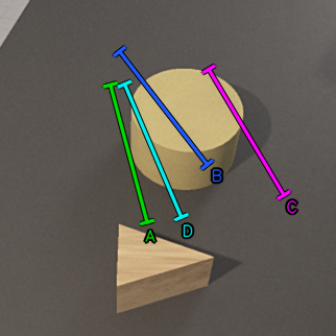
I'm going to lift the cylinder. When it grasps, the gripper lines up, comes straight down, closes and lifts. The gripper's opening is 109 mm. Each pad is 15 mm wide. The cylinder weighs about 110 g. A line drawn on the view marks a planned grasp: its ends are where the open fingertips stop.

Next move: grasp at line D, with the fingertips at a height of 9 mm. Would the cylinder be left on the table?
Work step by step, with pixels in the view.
Open fingertips: (124, 84) and (181, 217)
Way in: clear.
The fingers overlap it by 28 mm from their tips.
Width at the pads: 60 mm
Once gripped, the pads press on it about 15° from head-on.
Weight: about 110 g
Center of mass: (184, 128), 22 mm horizontally from the middle of where it's gripped
The pads can hold that.
Answer: No.
